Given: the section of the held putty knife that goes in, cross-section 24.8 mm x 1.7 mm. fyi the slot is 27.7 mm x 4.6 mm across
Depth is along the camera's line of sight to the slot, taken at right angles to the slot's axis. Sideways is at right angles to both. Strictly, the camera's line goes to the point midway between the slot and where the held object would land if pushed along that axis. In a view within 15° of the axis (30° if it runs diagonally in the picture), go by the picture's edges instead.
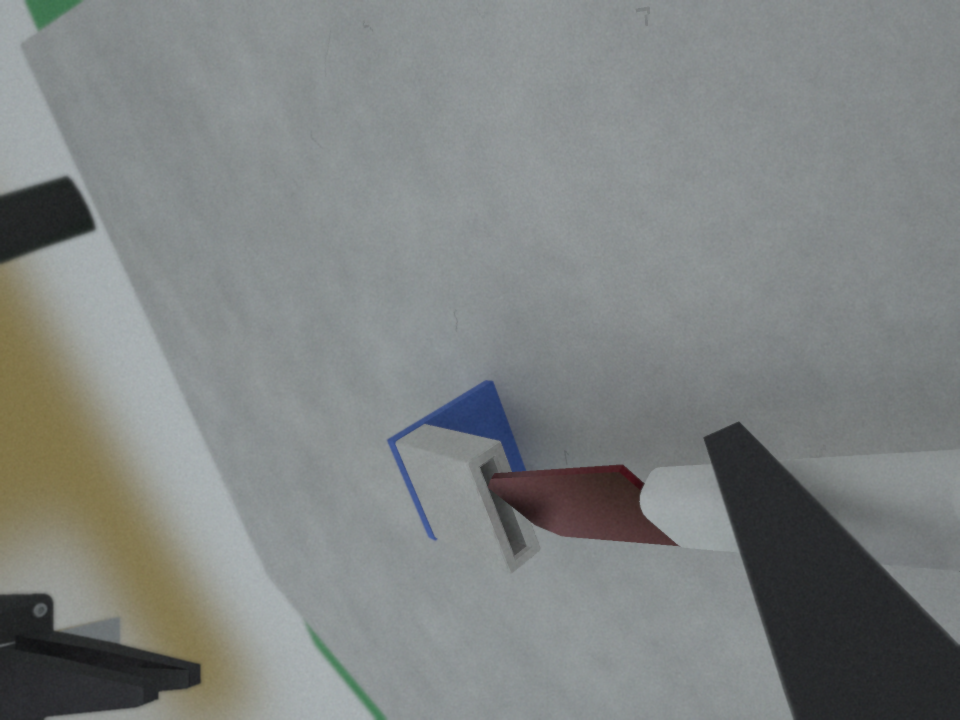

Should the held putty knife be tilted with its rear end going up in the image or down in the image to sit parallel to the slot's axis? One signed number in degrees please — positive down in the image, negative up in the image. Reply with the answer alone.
+9
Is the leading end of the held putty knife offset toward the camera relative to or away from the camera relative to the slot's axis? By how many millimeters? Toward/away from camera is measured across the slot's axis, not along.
toward, 1.6 mm
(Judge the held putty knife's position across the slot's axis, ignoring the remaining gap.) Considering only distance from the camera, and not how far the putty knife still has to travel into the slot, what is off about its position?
It is too close to the camera
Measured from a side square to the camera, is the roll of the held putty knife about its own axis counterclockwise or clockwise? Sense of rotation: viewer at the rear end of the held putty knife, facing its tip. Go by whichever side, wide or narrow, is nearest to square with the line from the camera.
clockwise
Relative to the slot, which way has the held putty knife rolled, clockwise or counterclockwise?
counterclockwise
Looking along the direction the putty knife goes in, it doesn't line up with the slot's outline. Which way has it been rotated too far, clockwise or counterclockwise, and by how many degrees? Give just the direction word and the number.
counterclockwise 24
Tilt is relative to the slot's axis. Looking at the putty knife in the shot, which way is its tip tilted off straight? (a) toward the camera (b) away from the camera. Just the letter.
b
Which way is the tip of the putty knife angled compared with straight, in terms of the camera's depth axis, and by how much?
Away from the camera, 11°
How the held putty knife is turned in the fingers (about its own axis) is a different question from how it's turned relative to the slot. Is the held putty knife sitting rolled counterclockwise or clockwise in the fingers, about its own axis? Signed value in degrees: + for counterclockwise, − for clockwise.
+10
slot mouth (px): [505, 508]
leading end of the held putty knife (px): [512, 505]
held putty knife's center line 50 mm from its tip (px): [643, 507]
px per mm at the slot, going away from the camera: 2.9
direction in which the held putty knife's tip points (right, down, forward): [-0.47, 0.18, 0.87]
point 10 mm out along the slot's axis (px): [529, 517]
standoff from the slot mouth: 4.0 mm
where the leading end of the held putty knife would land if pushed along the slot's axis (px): [502, 501]
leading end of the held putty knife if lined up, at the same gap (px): [515, 511]
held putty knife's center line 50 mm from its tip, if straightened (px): [667, 559]
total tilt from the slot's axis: 14 degrees
